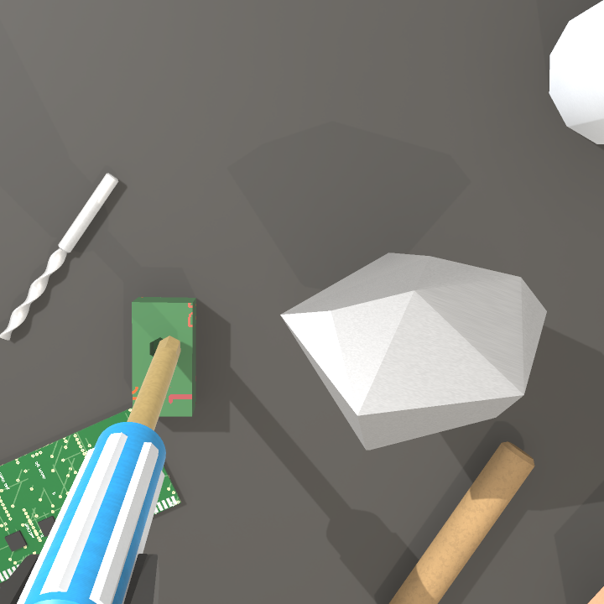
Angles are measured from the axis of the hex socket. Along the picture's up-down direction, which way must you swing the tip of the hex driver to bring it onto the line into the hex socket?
Downward
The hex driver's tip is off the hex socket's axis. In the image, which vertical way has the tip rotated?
Up
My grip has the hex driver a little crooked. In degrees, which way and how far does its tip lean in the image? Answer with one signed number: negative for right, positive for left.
-3°
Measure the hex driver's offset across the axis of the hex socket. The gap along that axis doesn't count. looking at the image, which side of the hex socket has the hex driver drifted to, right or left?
right
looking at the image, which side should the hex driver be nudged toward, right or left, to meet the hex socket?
left
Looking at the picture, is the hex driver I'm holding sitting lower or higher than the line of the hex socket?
higher
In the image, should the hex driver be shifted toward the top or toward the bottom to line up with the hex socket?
Toward the bottom
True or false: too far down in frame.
False
